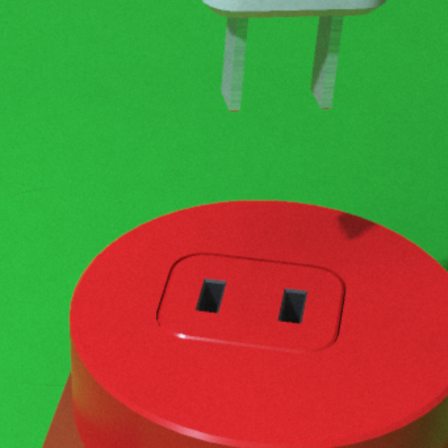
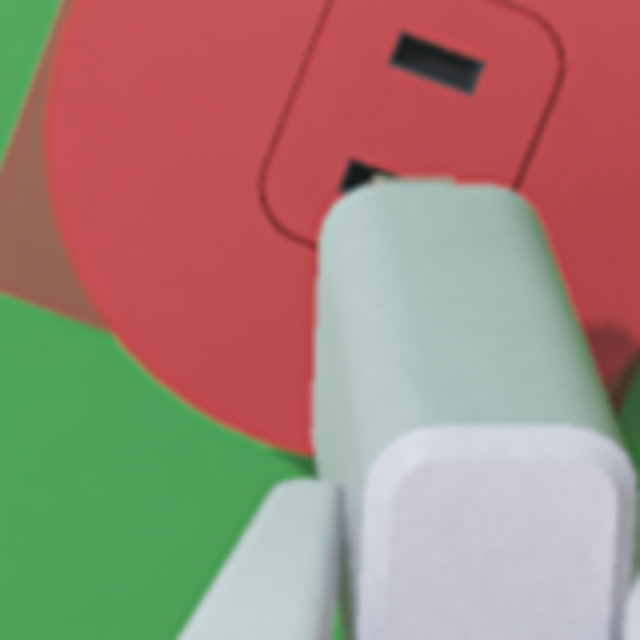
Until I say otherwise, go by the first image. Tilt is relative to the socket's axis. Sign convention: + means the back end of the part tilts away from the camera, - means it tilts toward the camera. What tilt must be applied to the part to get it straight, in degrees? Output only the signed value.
-5
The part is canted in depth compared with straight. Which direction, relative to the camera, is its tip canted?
Toward the camera
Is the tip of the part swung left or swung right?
It's swung left.
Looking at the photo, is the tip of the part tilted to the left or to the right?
To the left.
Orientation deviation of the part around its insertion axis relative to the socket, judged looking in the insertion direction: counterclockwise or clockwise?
counterclockwise
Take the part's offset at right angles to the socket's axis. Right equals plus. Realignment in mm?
-1.3 mm
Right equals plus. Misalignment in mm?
1.3 mm
